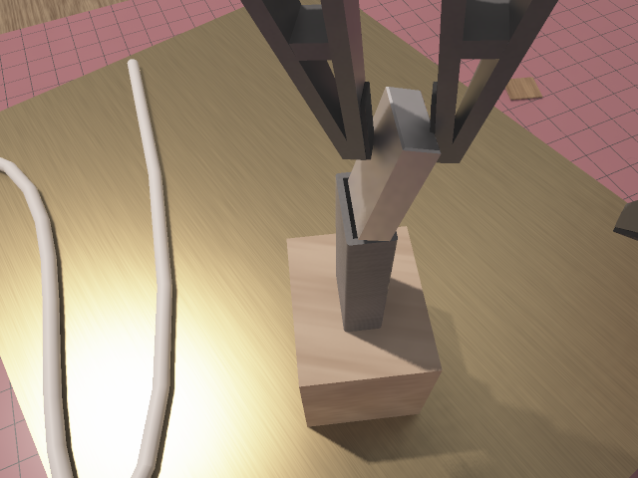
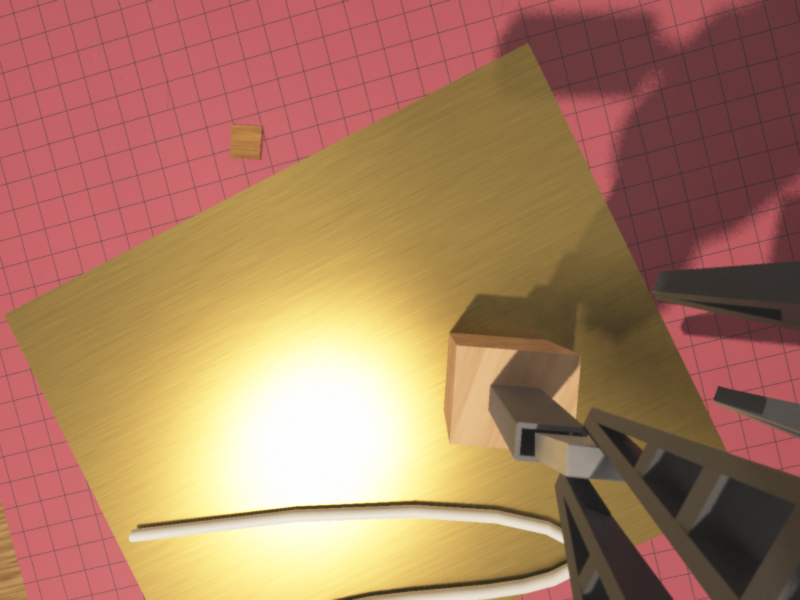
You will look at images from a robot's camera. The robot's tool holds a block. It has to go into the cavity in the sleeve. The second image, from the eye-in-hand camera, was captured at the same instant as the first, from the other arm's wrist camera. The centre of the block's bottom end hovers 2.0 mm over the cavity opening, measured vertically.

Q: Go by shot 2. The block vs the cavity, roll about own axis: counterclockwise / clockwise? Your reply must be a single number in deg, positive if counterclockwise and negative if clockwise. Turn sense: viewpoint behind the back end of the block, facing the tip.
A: 0
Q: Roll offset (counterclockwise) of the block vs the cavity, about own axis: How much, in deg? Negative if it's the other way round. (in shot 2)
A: 0
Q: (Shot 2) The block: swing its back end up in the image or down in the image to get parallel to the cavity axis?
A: down
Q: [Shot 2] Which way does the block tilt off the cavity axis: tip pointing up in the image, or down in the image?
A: down
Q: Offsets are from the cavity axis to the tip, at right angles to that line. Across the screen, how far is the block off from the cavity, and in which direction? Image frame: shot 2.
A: 3 mm to the right
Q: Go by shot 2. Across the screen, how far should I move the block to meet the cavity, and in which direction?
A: 3 mm to the left
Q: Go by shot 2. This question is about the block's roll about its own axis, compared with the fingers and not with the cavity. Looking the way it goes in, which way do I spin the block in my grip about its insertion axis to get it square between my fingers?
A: Clockwise
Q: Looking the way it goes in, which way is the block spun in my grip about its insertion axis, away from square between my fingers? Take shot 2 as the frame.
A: Counterclockwise
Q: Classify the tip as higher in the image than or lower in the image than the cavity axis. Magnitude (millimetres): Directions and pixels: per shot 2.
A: 0 mm
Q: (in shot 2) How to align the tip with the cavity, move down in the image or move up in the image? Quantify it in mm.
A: 0 mm
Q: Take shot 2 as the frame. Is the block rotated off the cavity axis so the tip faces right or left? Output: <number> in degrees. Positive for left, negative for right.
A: 0
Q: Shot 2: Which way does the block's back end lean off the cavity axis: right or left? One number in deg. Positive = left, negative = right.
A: 0
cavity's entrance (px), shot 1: (365, 205)
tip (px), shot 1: (367, 210)
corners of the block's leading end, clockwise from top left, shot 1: (347, 181), (376, 183), (389, 242), (357, 240)
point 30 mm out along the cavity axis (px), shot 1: (373, 108)
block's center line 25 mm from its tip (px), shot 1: (406, 130)
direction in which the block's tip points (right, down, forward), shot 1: [-0.22, 0.57, 0.79]
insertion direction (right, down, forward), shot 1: [0.03, 0.55, 0.84]
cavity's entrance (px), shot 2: (550, 444)
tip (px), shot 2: (563, 447)
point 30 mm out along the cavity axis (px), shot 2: (590, 493)
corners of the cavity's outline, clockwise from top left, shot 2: (521, 428), (582, 433), (579, 460), (519, 455)
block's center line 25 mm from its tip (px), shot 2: (598, 461)
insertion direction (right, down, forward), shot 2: [0.05, -0.03, 1.00]
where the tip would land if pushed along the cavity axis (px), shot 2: (561, 445)
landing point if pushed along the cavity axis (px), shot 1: (367, 216)
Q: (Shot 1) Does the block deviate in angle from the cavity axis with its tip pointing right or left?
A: left
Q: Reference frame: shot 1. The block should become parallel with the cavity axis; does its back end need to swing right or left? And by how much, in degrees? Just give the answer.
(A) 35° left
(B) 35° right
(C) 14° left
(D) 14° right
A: C
